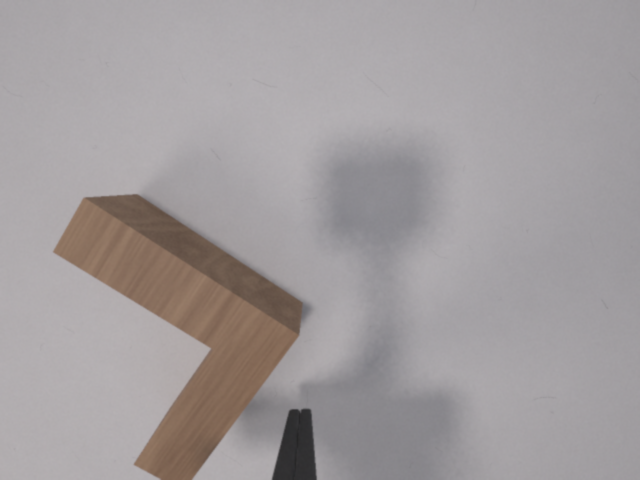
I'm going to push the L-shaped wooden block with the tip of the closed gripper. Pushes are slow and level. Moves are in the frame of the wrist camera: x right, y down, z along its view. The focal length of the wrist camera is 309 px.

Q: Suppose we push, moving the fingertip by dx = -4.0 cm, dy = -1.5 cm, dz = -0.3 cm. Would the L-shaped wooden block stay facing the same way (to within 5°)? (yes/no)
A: no

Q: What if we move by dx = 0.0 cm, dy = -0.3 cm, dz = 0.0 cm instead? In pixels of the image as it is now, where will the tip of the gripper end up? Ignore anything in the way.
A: (300, 415)

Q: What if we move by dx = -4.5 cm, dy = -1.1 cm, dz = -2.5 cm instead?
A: (174, 432)
